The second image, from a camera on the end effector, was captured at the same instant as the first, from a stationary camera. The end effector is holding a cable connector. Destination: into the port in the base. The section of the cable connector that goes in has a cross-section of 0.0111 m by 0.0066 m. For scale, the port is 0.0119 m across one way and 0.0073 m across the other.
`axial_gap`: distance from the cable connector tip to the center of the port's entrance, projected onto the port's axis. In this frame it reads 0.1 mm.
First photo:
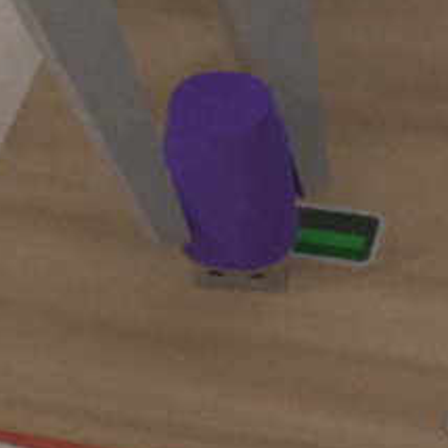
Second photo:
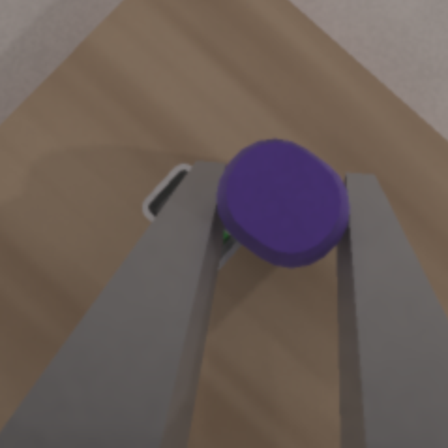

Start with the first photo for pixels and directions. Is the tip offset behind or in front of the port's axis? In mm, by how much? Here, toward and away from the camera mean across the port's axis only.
in front, 4.3 mm
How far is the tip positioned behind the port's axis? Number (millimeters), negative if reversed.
-4.3
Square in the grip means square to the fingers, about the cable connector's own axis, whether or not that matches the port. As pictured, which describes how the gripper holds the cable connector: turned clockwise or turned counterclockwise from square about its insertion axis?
It's held turned clockwise from square.
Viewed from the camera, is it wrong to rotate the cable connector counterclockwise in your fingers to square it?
No
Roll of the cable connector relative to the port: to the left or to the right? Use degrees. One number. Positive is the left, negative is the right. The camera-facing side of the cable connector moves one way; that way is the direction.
-6
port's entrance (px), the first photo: (326, 233)
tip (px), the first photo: (243, 270)
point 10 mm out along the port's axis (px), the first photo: (320, 176)
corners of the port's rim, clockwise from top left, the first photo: (285, 204), (381, 217), (367, 263), (270, 249)
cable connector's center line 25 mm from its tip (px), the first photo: (222, 121)
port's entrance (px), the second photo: (197, 217)
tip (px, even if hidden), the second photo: (282, 216)
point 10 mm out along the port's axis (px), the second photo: (188, 211)
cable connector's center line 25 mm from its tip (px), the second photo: (283, 199)
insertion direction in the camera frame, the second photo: [-0.05, 0.13, 0.99]
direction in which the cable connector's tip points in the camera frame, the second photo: [-0.05, 0.13, 0.99]
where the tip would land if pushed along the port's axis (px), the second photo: (282, 216)
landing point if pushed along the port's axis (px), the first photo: (244, 270)
